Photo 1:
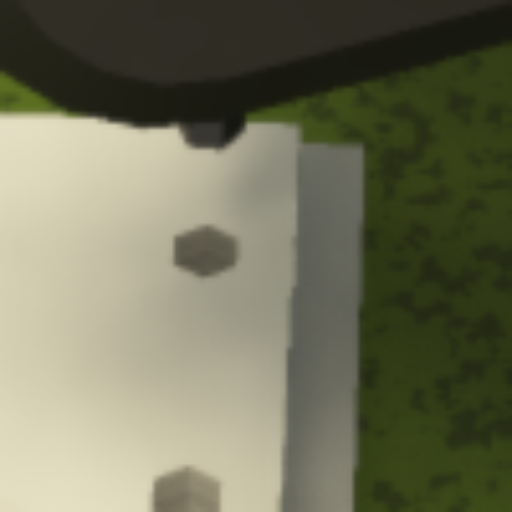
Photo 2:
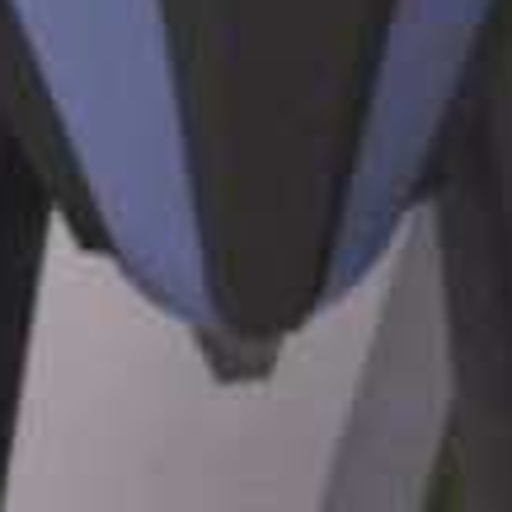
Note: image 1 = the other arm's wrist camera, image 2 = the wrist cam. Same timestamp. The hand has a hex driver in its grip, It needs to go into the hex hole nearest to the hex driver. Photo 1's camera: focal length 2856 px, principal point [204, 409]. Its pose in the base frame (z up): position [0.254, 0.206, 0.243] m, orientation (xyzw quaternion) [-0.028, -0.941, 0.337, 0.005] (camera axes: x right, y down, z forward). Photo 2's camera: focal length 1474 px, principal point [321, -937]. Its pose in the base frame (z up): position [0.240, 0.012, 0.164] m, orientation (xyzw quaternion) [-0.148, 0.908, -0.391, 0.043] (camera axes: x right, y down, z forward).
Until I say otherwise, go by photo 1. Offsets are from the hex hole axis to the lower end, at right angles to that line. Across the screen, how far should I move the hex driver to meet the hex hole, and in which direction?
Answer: 0.6 mm to the left
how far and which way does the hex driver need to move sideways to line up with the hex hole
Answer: 0.6 mm left
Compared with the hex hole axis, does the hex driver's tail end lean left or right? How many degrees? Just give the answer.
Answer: 0°
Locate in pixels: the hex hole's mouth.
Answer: [205, 251]
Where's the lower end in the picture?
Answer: [209, 129]
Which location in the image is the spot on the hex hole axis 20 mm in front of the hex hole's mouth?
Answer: [203, 118]
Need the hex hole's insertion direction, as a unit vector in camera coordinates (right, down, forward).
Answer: [0.01, 0.63, 0.77]
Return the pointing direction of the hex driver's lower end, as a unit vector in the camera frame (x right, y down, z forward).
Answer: [0.01, 0.63, 0.78]
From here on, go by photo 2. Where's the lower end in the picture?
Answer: [250, 290]
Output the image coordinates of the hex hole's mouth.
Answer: [241, 322]
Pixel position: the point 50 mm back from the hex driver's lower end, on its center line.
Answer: [249, 135]
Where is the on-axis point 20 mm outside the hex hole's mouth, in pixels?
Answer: [241, 283]
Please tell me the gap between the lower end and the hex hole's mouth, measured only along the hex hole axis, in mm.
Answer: 18.4 mm
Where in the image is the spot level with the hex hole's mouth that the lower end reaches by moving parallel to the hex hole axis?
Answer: [249, 326]
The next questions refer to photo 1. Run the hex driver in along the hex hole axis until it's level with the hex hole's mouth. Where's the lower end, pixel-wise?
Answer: [211, 251]
